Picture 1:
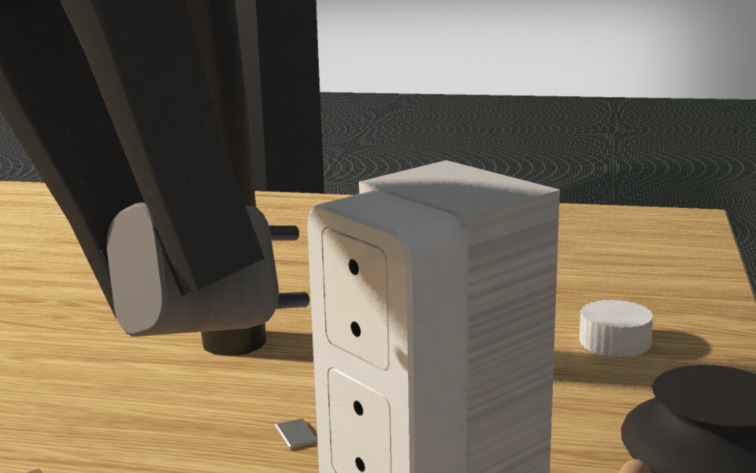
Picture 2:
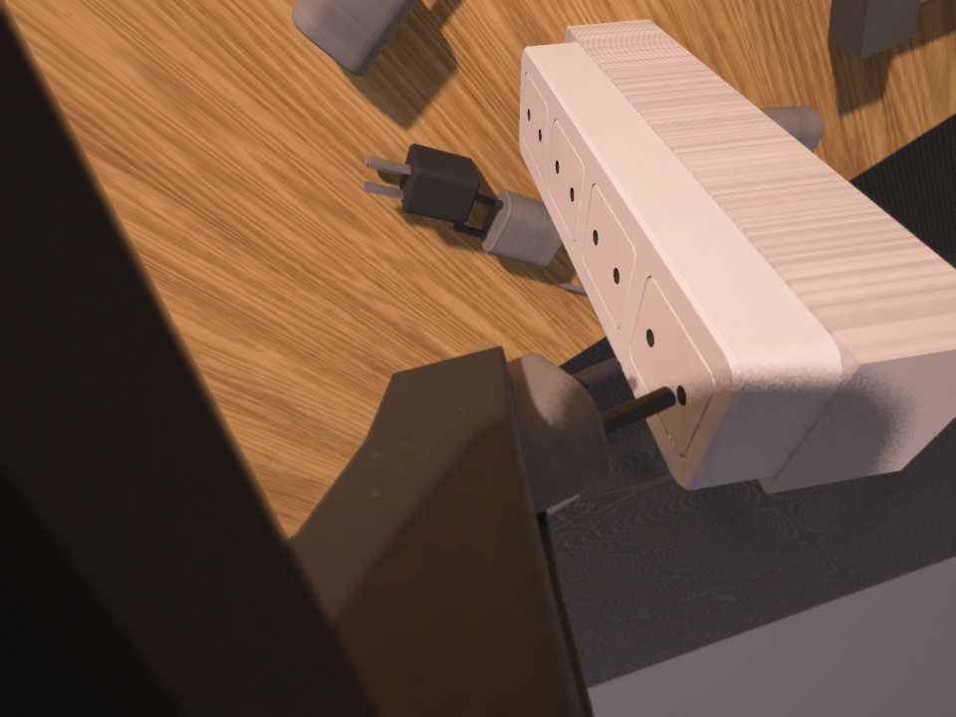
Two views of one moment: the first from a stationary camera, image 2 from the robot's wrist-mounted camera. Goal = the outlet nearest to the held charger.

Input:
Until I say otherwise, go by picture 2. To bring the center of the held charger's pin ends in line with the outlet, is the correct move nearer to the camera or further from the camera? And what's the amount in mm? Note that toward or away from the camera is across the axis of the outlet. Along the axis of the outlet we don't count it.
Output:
further, 13.6 mm

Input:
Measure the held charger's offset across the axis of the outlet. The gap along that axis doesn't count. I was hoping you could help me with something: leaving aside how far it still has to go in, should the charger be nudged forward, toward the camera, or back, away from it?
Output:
back

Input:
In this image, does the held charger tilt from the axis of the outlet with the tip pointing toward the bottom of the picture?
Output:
no

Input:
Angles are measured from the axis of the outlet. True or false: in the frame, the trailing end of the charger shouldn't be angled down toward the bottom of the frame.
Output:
True

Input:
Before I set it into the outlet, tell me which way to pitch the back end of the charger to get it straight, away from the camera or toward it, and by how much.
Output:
Away from the camera by 6°

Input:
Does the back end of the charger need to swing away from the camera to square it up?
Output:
Yes

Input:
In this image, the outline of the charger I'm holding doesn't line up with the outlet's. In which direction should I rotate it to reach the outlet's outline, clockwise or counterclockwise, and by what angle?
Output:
Clockwise, 26°.

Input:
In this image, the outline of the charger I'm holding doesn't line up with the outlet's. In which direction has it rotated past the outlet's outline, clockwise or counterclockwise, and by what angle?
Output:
Counterclockwise, 26°.

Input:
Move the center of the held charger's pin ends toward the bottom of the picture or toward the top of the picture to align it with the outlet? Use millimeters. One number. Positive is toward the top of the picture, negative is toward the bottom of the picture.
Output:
2.4

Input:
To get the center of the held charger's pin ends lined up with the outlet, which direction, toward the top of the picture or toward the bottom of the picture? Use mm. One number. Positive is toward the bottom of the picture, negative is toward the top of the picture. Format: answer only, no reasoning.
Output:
-2.4

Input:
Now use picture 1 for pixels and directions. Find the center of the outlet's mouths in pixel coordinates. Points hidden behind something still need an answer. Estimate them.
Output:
(354, 298)

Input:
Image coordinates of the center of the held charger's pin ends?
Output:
(300, 266)

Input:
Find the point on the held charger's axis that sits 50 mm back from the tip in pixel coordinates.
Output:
(147, 269)

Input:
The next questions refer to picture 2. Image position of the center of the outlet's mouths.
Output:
(665, 365)

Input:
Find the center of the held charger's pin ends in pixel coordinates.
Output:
(642, 379)

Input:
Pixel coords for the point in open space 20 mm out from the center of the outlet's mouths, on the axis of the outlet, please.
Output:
(585, 377)

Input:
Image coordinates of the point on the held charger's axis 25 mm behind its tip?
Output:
(539, 424)

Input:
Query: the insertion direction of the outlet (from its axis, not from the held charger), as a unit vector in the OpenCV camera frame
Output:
[0.99, -0.14, 0.10]

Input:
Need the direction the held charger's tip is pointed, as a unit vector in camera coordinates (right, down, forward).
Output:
[0.91, -0.36, 0.21]

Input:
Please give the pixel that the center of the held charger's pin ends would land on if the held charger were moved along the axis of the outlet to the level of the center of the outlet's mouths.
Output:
(693, 371)

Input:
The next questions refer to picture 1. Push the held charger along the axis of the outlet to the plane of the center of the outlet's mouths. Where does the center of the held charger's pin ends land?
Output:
(333, 256)

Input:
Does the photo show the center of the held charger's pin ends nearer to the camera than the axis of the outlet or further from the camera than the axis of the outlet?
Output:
further

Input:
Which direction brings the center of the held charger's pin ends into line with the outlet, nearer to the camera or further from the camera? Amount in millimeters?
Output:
nearer, 3.9 mm
